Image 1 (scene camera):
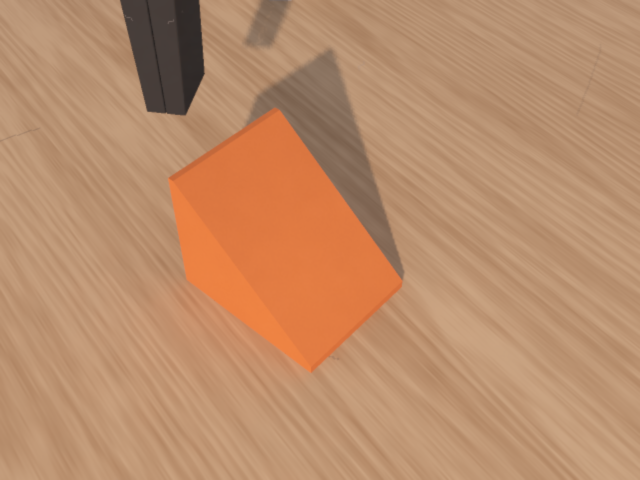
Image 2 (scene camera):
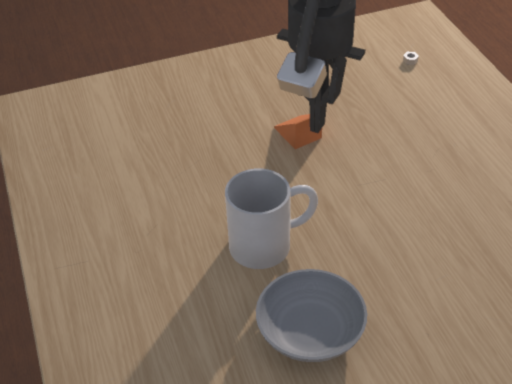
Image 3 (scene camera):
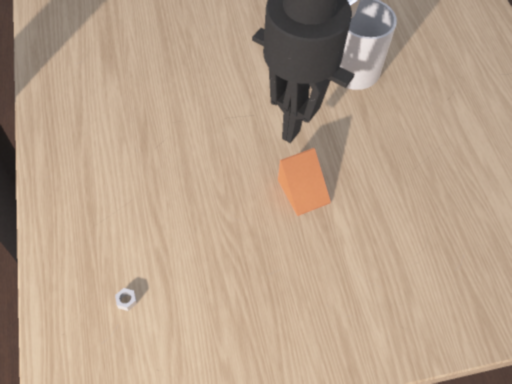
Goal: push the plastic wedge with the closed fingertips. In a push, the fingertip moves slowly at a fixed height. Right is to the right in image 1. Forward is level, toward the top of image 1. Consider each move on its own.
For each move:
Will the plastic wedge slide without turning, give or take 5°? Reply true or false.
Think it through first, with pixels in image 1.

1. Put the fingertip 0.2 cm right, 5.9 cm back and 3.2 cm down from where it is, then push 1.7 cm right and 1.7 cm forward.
Center of mass: [274, 239]
Path: [171, 308] to [237, 262]
The line of the push goes through the center of mass.
That leaves almost no lever to turn it.
Answer: true

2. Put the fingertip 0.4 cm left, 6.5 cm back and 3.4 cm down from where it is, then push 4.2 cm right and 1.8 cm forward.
Center of mass: [274, 239]
Path: [150, 332] to [302, 282]
Looking along the push, its line passes 1.8 cm right of the center of mass.
Pushing on the right turns it counterclockwise.
Answer: false

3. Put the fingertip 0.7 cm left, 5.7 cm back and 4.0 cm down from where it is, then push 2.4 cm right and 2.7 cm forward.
Center of mass: [274, 239]
Path: [146, 321] to [236, 252]
Looking along the push, its line passes 1.0 cm left of the center of mass.
Pushing on the left turns it clockwise.
Answer: false

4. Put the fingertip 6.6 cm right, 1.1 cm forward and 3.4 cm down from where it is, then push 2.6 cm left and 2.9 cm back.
Center of mass: [274, 239]
Path: [384, 154] to [308, 214]
The line of the push goes through the center of mass.
That leaves almost no lever to turn it.
Answer: true

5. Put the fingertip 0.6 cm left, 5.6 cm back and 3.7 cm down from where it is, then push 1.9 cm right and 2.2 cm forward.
Center of mass: [274, 239]
Path: [149, 314] to [223, 257]
Looking along the push, its line passes 1.0 cm left of the center of mass.
Pushing on the left turns it clockwise.
Answer: false

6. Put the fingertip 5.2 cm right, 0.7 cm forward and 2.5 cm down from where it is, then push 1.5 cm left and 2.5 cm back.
Center of mass: [274, 239]
Path: [345, 140] to [300, 190]
The line of the push goes through the center of mass.
That leaves almost no lever to turn it.
Answer: true

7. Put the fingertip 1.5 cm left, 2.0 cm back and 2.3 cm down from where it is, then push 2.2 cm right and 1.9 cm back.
Center of mass: [274, 239]
Path: [130, 193] to [193, 238]
Looking along the push, its line passes 2.1 cm right of the center of mass.
Pushing on the right turns it counterclockwise.
Answer: false

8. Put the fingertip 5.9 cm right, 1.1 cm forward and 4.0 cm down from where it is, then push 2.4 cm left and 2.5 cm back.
Center of mass: [274, 239]
Path: [362, 168] to [290, 219]
Looking along the push, its line passes 0.8 cm right of the center of mass.
Pushing on the right turns it counterclockwise.
Answer: false
